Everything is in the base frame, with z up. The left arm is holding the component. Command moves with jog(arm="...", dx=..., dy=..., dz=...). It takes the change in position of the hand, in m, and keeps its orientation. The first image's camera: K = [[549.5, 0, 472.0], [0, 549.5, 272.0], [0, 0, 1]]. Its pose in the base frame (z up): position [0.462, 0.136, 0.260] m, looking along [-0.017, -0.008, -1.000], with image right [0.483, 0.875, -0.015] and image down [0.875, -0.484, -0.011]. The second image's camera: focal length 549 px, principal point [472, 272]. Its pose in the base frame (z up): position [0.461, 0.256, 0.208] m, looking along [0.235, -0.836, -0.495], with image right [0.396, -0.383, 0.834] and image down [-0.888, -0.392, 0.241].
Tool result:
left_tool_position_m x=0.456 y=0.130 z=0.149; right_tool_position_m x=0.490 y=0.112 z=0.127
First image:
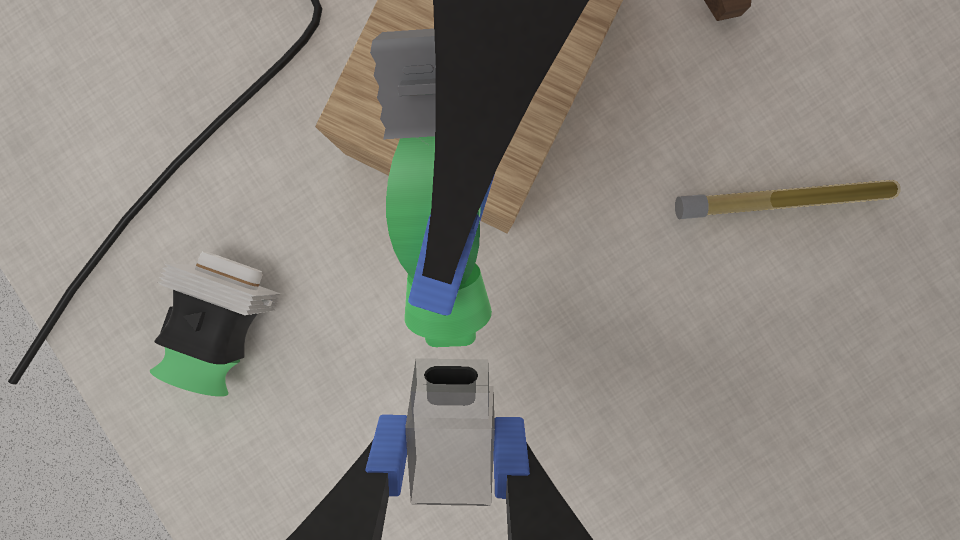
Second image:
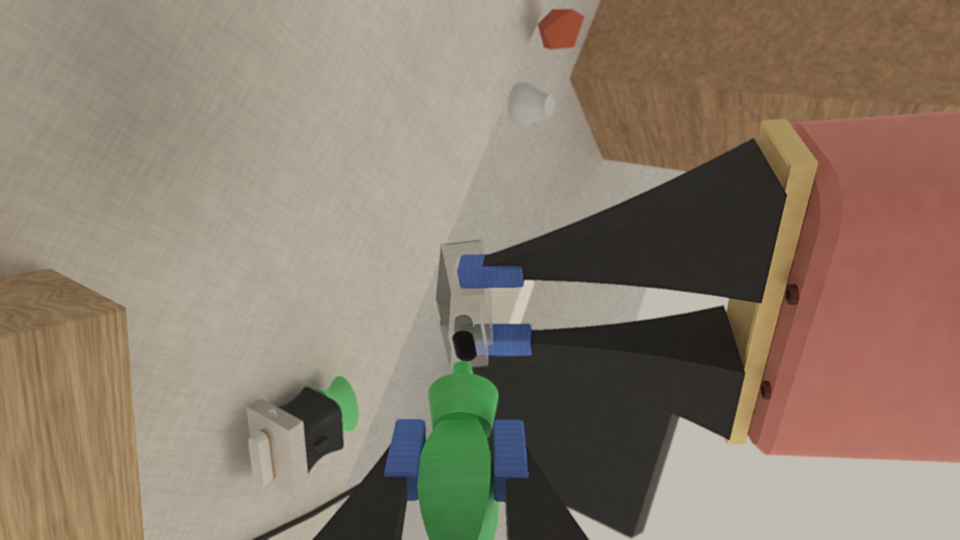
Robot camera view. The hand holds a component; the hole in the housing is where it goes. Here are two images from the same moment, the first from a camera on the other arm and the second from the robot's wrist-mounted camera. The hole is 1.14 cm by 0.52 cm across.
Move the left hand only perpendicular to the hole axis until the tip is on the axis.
jog(arm="left", dx=0.000, dy=0.000, dz=0.000)
